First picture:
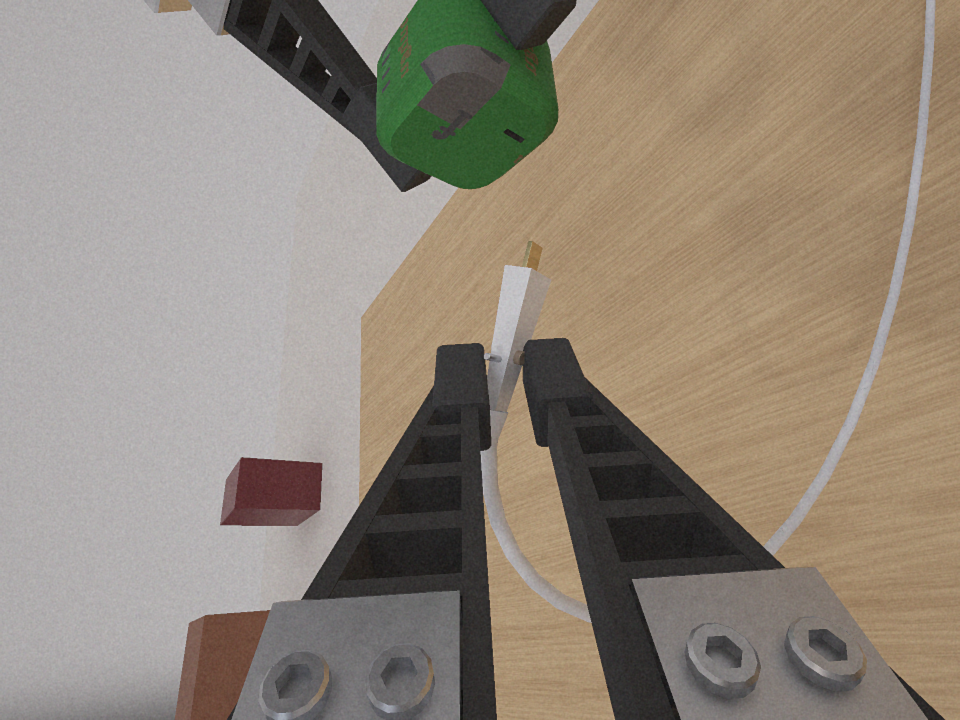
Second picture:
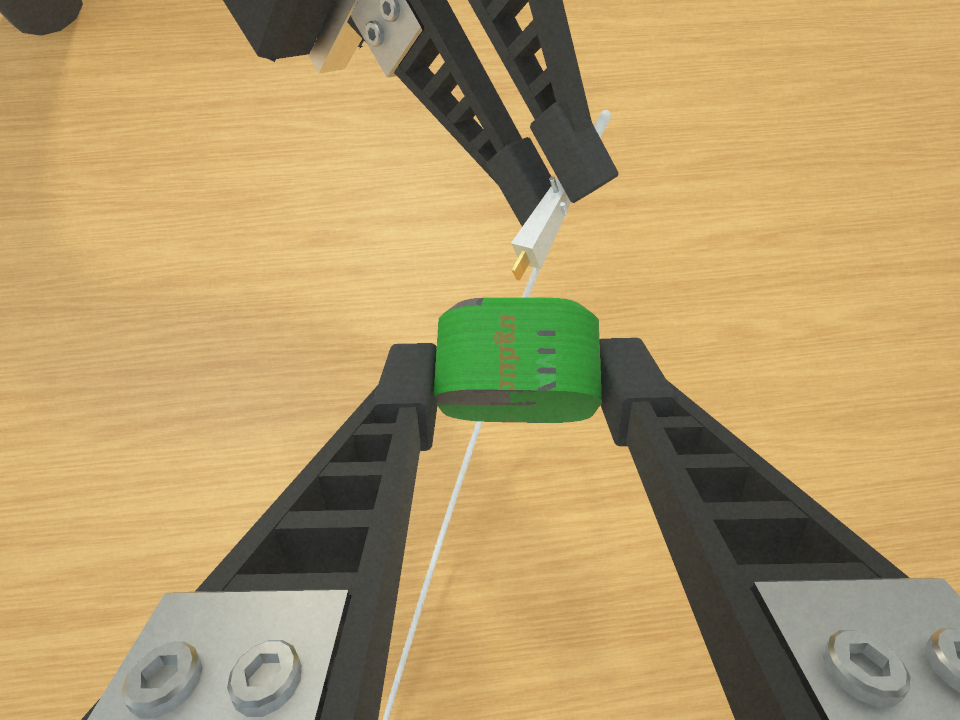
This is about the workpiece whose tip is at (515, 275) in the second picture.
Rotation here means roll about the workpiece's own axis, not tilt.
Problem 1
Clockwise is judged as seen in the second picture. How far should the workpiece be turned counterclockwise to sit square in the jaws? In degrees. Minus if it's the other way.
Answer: +35

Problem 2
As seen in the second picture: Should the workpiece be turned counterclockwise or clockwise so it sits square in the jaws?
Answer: counterclockwise

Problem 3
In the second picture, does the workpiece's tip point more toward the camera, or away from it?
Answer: toward
